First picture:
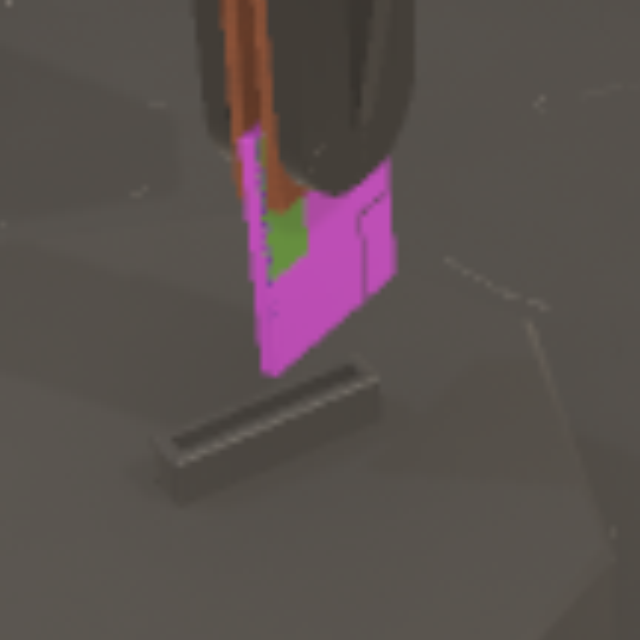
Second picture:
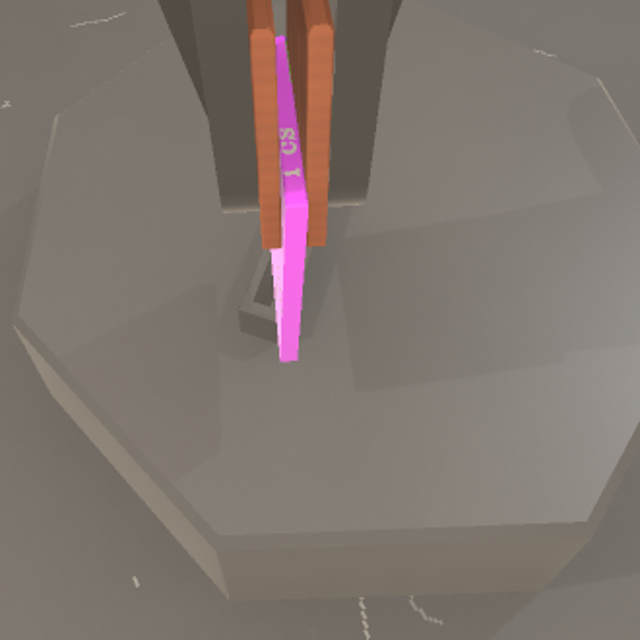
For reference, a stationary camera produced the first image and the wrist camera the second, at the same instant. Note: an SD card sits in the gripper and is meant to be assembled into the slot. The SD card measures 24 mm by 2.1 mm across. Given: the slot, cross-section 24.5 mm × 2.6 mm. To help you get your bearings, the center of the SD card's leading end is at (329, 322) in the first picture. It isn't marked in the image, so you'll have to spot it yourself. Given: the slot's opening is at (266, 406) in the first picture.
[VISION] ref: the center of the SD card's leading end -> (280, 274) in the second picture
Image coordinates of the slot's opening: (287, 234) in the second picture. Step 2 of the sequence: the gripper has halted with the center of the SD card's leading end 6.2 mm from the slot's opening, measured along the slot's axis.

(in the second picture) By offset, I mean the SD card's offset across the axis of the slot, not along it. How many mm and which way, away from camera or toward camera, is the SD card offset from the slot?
10.7 mm toward the camera.
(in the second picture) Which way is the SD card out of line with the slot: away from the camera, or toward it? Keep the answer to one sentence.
It is out of line toward the camera.
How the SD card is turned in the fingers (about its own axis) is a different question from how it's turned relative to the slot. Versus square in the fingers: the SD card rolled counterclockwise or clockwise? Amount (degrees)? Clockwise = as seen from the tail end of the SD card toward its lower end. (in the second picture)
0 deg
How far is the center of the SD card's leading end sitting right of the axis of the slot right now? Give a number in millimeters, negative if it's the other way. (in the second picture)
-1.2
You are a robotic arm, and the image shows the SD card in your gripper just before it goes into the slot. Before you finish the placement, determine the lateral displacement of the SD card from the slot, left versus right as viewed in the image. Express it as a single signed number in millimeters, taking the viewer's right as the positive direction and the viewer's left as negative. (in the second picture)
-1.2 mm
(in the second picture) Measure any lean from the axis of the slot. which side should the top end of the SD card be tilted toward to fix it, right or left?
left
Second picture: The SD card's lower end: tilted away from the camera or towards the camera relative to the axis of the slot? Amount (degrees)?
1 deg away
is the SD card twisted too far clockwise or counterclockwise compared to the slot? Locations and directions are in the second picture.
counterclockwise
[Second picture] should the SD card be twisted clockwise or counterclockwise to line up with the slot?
clockwise
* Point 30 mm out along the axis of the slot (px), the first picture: (251, 196)
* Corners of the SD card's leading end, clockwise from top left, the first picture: (261, 372), (381, 270), (395, 275), (276, 378)
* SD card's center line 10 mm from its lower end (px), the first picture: (324, 252)
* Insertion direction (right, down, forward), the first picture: [0.05, 0.85, 0.53]
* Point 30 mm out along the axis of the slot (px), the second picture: (284, 91)
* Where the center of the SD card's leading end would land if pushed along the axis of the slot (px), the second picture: (281, 298)
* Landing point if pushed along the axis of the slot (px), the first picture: (332, 364)
